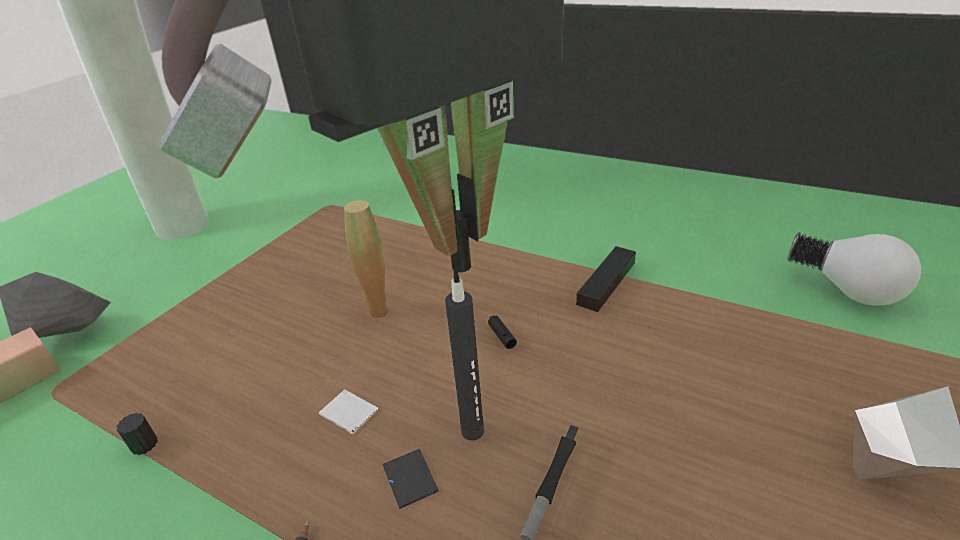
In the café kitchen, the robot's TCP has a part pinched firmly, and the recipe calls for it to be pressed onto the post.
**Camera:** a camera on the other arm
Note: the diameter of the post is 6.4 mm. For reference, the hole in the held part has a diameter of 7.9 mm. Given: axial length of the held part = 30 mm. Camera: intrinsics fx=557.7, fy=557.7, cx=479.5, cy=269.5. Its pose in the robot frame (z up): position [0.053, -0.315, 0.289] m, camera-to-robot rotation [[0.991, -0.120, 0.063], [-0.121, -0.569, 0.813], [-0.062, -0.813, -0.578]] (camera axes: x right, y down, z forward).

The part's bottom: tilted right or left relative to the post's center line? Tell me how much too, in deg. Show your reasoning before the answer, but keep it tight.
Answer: Bottom at (461, 267)
10 mm back along its center line: (459, 250)
If it were straight, that would be at (459, 250)
The difference has a component of 0.0 px left
At about 2.02 px/mm, that's 0.0 / 2.02 = 0.0 mm
Its top leans asin(0.0 / 10) = 0° that way
=> 0 deg
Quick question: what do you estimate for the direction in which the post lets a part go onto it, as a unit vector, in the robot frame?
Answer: [0.00, 0.00, -1.00]
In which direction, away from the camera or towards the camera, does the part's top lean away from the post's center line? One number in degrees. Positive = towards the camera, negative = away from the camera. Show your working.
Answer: If it were straight, the part would be seen about 55° from end-on
It's seen about 55° from end-on
Its top leans 55 - 55 = 0°
=> 0
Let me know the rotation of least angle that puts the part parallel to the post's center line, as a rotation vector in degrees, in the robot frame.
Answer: [0, 0, 0]
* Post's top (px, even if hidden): (455, 269)
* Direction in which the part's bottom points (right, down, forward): [0.06, 0.81, 0.58]
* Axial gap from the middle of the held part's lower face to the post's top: 0.8 mm
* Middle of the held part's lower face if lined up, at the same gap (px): (455, 267)
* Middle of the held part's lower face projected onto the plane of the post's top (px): (461, 268)
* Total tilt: 0 deg
